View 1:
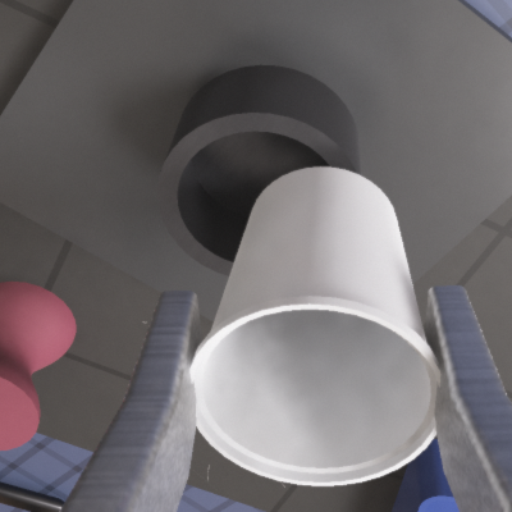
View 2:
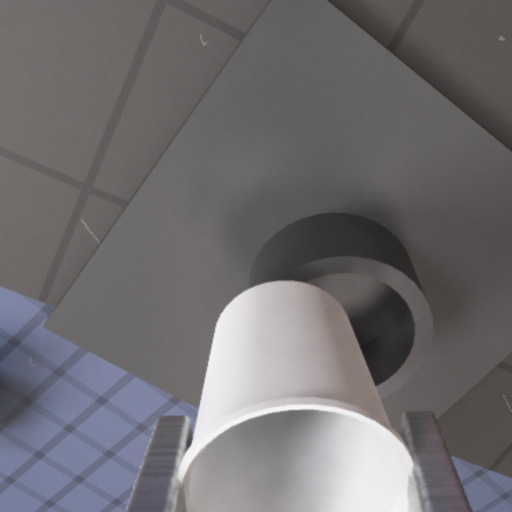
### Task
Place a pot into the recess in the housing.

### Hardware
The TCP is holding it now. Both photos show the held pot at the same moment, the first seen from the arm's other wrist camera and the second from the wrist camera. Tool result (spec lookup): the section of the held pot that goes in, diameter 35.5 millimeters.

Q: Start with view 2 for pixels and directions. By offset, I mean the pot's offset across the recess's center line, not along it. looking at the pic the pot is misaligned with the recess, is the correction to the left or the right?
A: to the right
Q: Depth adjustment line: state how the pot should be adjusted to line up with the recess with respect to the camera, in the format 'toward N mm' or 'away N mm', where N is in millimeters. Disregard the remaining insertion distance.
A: away 5.5 mm
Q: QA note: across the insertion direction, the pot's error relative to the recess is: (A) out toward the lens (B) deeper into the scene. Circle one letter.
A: A
